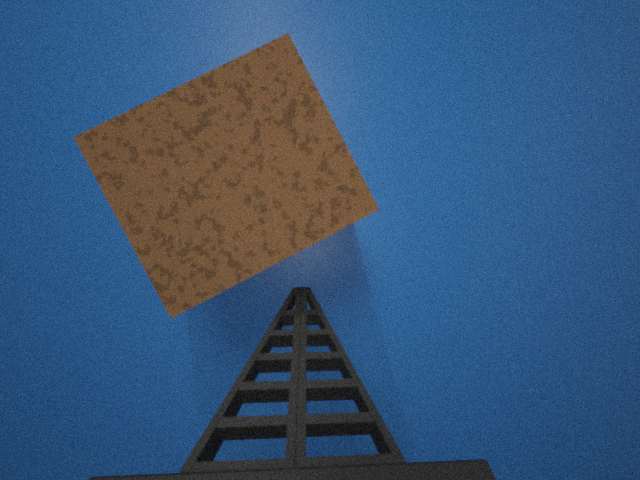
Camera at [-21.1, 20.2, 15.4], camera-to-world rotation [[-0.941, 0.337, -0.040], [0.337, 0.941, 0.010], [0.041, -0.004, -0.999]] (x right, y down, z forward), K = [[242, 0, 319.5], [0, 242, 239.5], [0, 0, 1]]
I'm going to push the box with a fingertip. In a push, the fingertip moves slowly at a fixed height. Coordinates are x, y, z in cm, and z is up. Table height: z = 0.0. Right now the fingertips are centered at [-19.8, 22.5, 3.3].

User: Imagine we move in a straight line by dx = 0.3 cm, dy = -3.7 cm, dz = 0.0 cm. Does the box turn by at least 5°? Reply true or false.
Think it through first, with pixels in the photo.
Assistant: The push goes from [301, 291] to [270, 224].
In the photo, it goes mostly up.
The center of mass is at [249, 190].
The push's line passes through the center of mass.
Pushing up, through the center of mass, slides it with almost no turn.
Answer: false

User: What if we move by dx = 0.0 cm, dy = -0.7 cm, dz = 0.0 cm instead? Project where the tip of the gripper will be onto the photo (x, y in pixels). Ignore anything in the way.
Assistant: [296, 277]
